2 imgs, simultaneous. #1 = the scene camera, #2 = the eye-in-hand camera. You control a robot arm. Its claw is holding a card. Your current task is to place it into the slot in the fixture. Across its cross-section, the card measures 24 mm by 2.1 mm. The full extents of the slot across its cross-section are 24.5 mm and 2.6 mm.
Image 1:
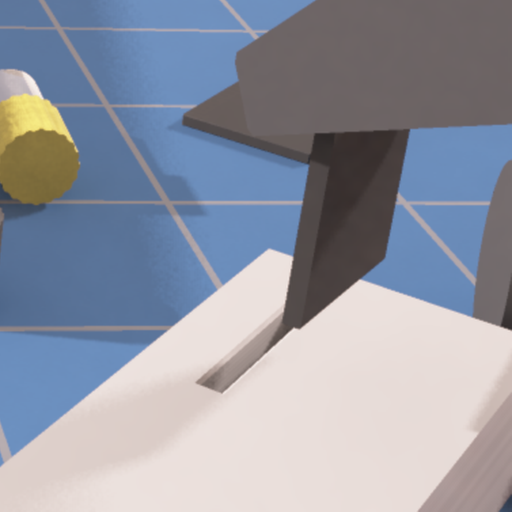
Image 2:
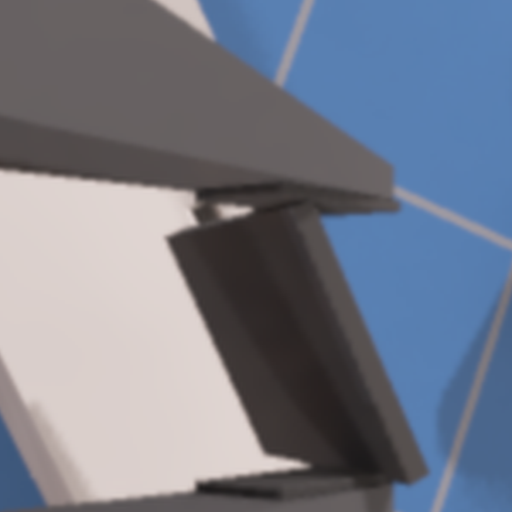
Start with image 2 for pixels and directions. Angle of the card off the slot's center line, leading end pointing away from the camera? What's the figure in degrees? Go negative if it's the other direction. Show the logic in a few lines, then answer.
Leading end at (222, 343)
30 mm back along its center line: (351, 343)
If it were straight, that would be at (340, 333)
The difference has a component of 10.2 px farther from the camera
At about 11.68 px/mm, that's 10.2 / 11.68 = 0.9 mm
Its back end leans asin(0.9 / 30) = 2° that way, so its leading end points closer to the camera
Answer: -2
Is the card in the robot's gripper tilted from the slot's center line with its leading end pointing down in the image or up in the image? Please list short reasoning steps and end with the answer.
Leading end at (222, 343)
30 mm back along its center line: (351, 343)
If it were straight, that would be at (340, 333)
The difference has a component of 12.1 px down in the image
At about 12.7 px/mm, that's 12.1 / 12.7 = 1.0 mm
Its back end leans asin(1.0 / 30) = 2° that way, so its leading end points up in the image
Answer: up
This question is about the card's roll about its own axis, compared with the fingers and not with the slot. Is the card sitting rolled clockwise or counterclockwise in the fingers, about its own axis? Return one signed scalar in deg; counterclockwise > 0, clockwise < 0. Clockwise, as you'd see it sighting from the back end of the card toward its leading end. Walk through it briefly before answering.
Across its leading end, its midline runs from (172, 232) to (271, 450)
Square in the fingers, that would run from (222, 222) to (222, 464)
So it's rolled about 26° counterclockwise
Answer: 26
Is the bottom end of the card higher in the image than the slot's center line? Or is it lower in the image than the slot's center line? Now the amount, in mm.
3.1 mm lower
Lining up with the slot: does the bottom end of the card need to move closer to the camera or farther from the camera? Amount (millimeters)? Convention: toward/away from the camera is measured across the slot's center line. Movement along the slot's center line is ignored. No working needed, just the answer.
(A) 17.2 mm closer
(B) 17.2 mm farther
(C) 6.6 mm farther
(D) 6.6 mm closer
C
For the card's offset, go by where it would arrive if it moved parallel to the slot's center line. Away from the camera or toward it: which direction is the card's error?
Toward the camera.
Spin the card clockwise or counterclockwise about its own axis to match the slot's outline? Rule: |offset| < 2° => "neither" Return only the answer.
neither
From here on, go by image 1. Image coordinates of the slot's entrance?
(258, 344)
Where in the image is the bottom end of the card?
(335, 290)
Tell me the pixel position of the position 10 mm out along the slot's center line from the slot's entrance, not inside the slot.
(272, 265)
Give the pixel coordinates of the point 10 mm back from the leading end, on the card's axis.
(350, 207)
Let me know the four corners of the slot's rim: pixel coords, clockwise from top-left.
(199, 382), (292, 301), (312, 308), (221, 391)
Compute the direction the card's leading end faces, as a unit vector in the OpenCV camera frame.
[-0.07, 0.93, 0.37]
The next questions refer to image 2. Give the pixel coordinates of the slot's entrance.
(250, 309)
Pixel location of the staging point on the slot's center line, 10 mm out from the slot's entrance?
(283, 304)
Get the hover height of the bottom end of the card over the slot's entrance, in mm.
9.2
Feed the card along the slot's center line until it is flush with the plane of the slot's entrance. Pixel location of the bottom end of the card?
(195, 345)
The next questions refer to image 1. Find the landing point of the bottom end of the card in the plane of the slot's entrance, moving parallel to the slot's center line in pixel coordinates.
(321, 363)
